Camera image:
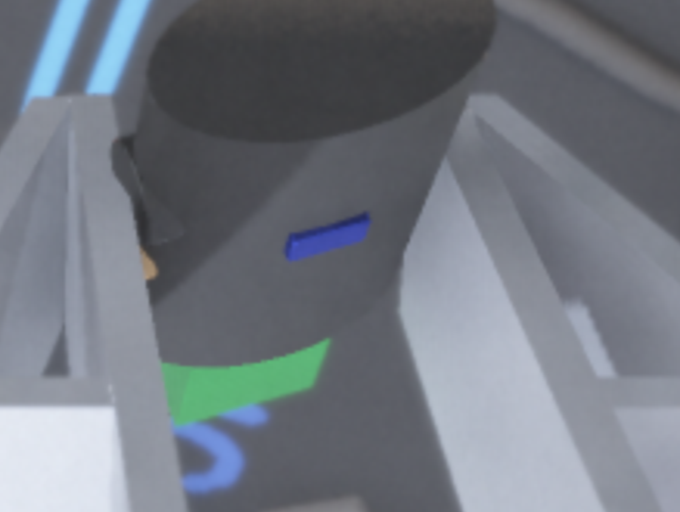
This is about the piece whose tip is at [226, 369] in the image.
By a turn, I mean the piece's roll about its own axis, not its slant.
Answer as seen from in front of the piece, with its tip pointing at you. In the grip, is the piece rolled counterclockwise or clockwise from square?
clockwise
